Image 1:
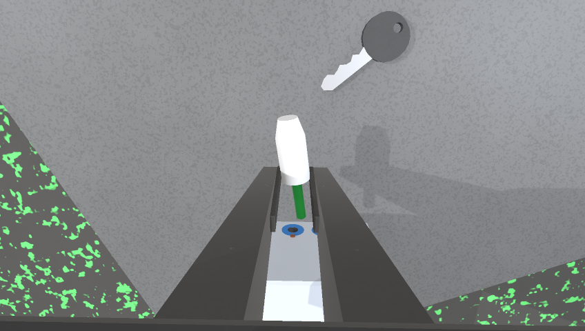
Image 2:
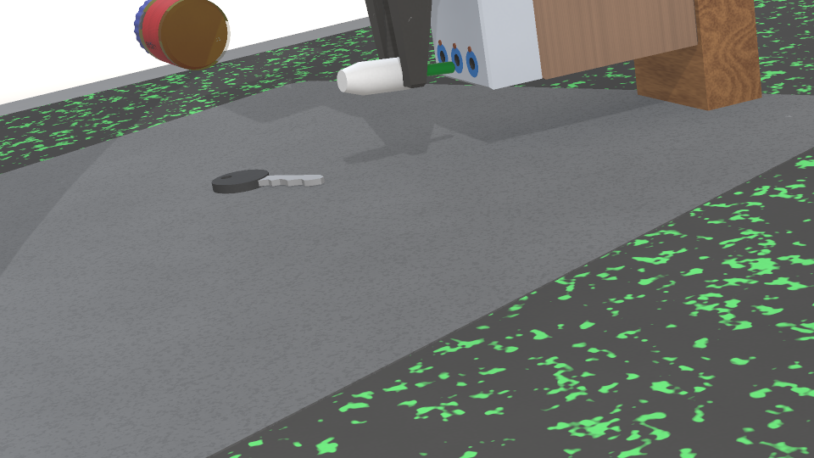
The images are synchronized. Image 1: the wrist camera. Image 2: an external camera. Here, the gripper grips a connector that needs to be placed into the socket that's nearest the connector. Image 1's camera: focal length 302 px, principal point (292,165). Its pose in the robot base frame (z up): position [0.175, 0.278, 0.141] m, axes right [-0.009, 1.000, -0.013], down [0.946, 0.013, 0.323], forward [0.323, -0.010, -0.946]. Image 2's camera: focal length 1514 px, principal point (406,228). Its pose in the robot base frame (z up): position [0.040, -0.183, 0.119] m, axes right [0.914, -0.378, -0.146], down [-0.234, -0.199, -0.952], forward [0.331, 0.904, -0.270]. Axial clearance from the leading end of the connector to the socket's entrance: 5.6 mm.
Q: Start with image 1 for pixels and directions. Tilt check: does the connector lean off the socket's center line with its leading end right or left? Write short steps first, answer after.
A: Leading end at (301,217)
30 mm back along its center line: (292,149)
If it were straight, that would be at (303,146)
The difference has a component of 10.9 px left
At about 2.69 px/mm, that's 10.9 / 2.69 = 4.1 mm
Its tail end leans asin(4.1 / 30) = 8° that way, so its leading end points right
Final answer: Right

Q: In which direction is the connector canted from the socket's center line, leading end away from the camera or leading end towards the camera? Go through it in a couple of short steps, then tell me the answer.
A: If it were straight, the connector would be seen about 61° from end-on
It's seen about 56° from end-on
Its tail end leans 61 - 56 = 5° towards the camera, so its leading end points away from the camera
Final answer: Away

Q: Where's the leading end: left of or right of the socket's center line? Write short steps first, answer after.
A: Leading end at (301,217), socket at (292,229)
Gap along the axis ≈ 5.6 mm
Pushed straight in, it lands at (301,229)
Its miss has a component of 8.4 px right
Scale that way ≈ 2.42 px/mm
Offset = 8.4 / 2.42 = 3.5 mm
Final answer: Right
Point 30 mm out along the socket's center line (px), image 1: (293,160)
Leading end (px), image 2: (453,67)
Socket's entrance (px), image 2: (472,63)
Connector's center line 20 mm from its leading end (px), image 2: (401,73)
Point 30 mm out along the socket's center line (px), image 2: (389,81)
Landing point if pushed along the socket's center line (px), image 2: (468,63)

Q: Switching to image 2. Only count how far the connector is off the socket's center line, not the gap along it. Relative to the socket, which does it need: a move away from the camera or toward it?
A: toward

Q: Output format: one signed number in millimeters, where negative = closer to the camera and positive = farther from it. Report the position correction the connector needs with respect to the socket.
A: -3.5
